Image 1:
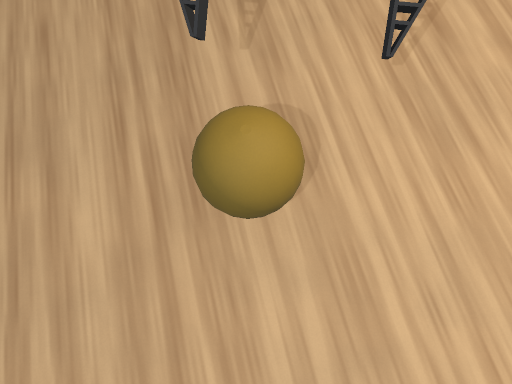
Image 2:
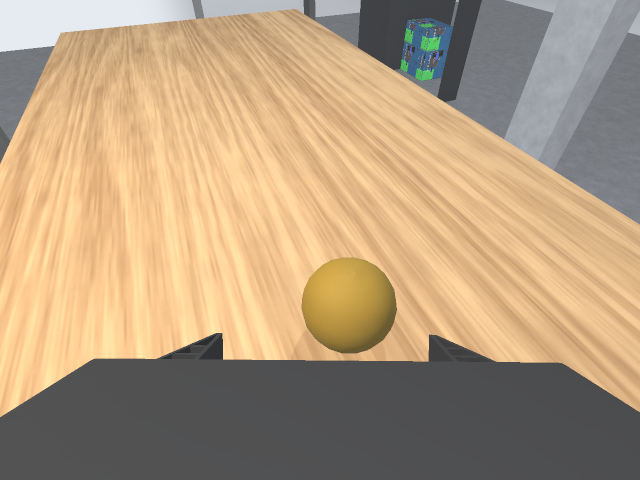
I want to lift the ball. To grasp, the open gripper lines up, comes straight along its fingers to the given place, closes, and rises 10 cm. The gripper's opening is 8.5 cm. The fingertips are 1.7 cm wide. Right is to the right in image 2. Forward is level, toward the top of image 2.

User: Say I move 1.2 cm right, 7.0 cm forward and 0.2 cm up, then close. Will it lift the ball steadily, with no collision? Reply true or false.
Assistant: false

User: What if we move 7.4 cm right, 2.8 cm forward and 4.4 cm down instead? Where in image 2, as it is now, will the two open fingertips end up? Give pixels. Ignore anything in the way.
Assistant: (380, 343) and (534, 345)

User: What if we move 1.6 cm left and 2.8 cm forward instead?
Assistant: (200, 298) and (381, 299)

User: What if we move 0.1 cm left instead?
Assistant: (220, 352) and (426, 354)

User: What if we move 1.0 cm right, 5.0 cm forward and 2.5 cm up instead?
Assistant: (253, 227) and (436, 228)

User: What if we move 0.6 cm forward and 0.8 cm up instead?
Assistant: (222, 330) and (429, 331)
